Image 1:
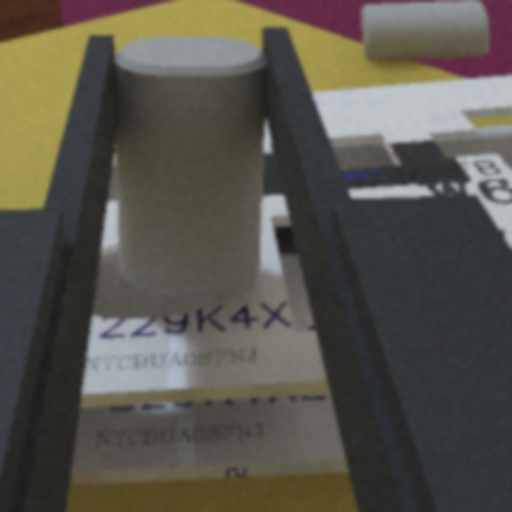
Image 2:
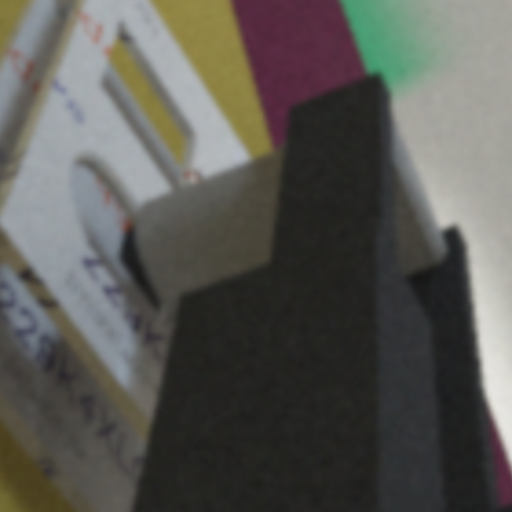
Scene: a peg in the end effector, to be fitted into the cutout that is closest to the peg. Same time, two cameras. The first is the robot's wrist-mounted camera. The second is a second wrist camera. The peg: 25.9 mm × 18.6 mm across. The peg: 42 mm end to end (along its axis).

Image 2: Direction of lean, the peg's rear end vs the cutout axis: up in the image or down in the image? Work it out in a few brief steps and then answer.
Tip at (167,277)
30 mm back along its center line: (344,210)
If it were straight, that would be at (336,198)
The difference has a component of 14.9 px down in the image
At about 6.59 px/mm, that's 14.9 / 6.59 = 2.3 mm
Its rear end leans asin(2.3 / 30) = 4° that way, so its tip points up in the image
Final answer: Down

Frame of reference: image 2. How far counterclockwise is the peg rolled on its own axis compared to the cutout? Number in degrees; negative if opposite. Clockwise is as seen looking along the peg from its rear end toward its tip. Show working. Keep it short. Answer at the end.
Across its tip, its midline runs from (135,220) to (198,333)
Matched to the cutout, that would run from (135,220) to (198,333)
So it's rolled about 0°
Final answer: 0

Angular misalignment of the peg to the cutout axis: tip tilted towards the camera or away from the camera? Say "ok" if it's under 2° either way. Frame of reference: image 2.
Towards

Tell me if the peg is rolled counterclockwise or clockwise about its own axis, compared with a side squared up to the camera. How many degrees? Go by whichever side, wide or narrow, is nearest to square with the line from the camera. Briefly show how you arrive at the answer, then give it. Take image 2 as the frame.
Across its tip, its midline runs from (135,220) to (198,333)
Square to the camera, that would run from (143,208) to (192,348)
So it's rolled about 31° counterclockwise
Final answer: Counterclockwise, 31°

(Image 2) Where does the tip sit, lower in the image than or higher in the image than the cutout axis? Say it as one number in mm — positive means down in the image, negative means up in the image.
8.4

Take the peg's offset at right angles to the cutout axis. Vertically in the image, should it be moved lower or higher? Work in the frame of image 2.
Higher
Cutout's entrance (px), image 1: (149,275)
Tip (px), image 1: (189,268)
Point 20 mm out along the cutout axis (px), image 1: (137,182)
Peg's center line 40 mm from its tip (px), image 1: (190,62)
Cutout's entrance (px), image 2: (125,238)
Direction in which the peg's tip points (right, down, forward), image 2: [-0.92, 0.37, 0.13]
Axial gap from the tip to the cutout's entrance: 3.4 mm
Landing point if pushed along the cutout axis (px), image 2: (149,286)
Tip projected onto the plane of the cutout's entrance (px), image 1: (190,284)

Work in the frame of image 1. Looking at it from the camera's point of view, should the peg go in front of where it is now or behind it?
behind

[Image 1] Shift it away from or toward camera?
Away
